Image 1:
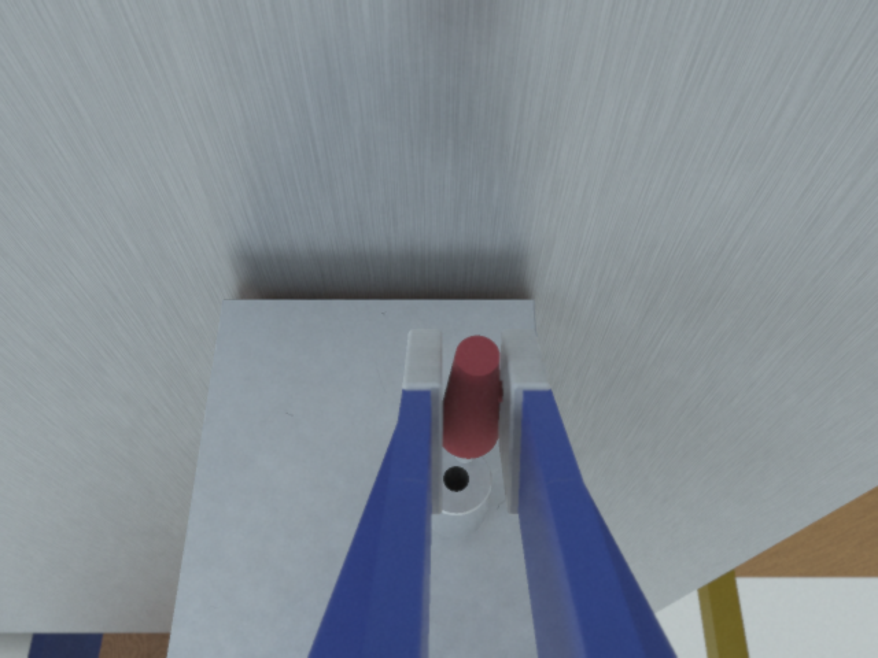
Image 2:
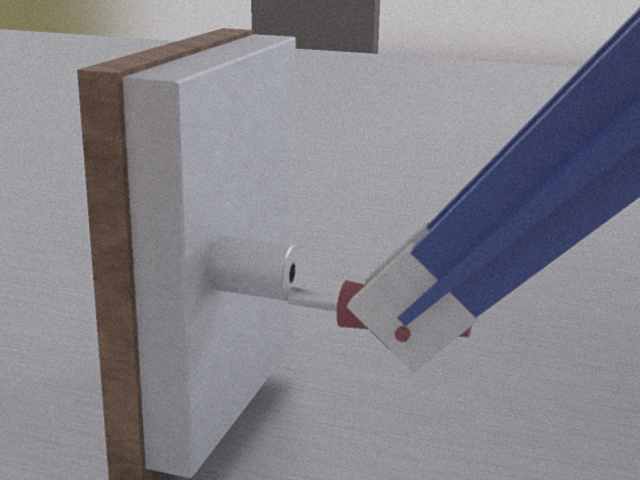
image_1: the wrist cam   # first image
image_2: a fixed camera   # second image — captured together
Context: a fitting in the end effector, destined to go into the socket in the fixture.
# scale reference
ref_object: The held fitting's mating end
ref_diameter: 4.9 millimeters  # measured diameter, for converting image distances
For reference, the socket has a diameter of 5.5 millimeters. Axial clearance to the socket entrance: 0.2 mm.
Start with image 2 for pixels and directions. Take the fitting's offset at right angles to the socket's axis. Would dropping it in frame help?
No

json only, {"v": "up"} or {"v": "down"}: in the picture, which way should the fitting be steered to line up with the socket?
{"v": "up"}

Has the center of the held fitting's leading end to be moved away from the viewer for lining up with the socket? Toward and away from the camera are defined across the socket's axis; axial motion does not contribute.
No

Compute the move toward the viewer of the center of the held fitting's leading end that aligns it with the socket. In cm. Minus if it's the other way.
0.1

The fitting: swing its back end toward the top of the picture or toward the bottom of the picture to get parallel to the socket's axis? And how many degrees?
Up, 0.3°

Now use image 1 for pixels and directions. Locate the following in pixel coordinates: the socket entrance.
(456, 478)

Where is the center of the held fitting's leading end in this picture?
(464, 452)

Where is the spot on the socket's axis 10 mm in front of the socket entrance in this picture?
(456, 464)

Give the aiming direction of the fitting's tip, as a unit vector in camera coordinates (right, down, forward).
[-0.02, 0.48, 0.88]

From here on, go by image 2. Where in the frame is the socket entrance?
(292, 273)

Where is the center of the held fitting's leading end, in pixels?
(290, 295)

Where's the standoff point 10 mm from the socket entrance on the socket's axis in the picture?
(328, 278)

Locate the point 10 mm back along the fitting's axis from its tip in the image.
(326, 300)

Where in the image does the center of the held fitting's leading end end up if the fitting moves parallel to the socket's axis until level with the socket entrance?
(289, 295)

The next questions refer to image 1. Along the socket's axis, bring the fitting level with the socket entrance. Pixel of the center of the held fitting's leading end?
(464, 452)
